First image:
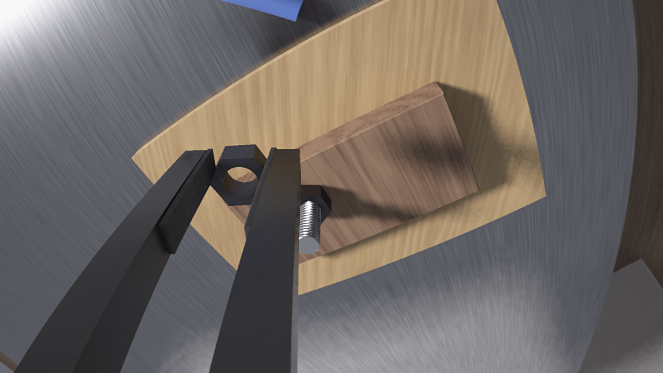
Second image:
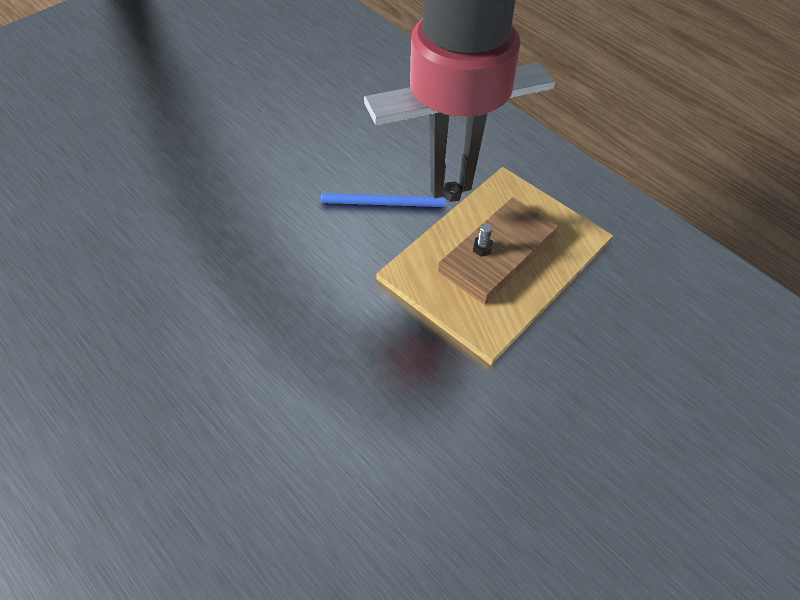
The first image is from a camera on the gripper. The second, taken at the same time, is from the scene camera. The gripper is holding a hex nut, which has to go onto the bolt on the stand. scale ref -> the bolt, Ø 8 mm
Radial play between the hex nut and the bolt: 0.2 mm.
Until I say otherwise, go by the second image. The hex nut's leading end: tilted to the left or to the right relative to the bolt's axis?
left
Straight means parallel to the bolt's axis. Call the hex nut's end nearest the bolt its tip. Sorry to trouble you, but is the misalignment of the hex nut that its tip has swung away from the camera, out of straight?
No
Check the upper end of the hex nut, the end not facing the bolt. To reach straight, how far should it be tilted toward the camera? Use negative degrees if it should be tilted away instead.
4°
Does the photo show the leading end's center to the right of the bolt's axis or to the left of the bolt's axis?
left
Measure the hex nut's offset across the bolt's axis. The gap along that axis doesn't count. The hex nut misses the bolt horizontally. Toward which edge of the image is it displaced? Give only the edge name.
left
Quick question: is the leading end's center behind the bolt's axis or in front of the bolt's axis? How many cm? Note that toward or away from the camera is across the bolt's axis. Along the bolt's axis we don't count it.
behind, 2.04 cm
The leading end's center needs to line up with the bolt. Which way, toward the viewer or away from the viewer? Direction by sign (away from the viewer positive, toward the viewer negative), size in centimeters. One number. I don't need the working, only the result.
-2.04
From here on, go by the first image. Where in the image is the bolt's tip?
(306, 245)
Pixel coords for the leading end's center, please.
(243, 167)
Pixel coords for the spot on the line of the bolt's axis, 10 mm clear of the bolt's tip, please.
(305, 270)
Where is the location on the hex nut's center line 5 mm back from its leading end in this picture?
(241, 178)
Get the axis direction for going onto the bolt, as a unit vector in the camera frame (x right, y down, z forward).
[0.00, -0.57, 0.82]
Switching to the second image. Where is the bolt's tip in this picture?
(486, 227)
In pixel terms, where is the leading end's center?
(451, 195)
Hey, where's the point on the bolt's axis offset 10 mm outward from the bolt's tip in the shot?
(488, 217)
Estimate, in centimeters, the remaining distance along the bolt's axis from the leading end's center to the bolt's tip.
0.49 cm
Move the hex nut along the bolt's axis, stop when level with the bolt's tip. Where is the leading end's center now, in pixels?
(451, 200)
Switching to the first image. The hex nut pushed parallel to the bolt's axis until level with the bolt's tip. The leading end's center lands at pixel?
(247, 157)
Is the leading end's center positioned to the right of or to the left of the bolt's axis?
left
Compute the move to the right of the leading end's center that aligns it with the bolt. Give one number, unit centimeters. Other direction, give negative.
2.11
